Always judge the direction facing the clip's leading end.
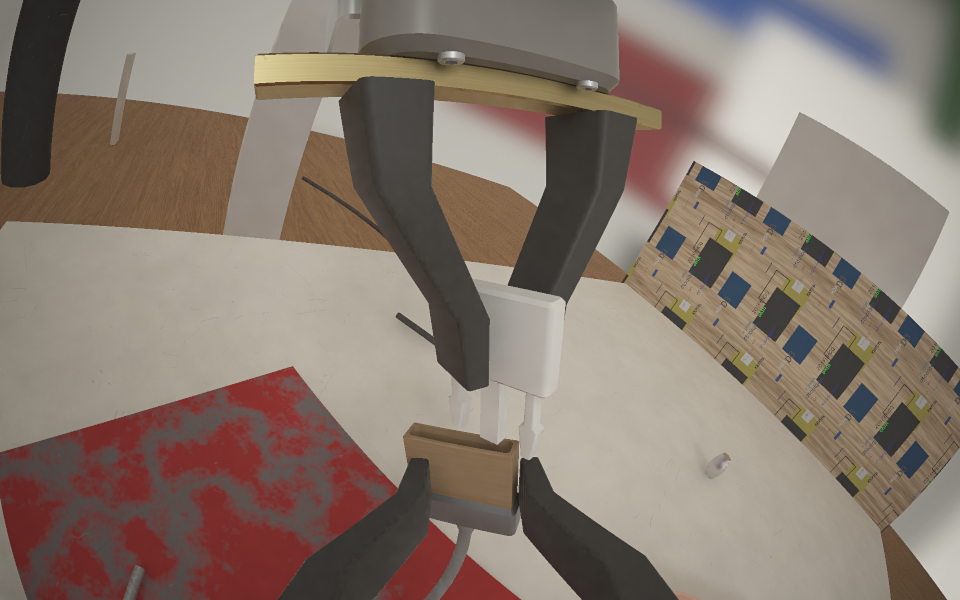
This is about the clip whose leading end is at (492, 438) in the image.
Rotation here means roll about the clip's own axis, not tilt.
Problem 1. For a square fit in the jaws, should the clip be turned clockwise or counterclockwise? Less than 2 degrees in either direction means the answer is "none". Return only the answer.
Counterclockwise
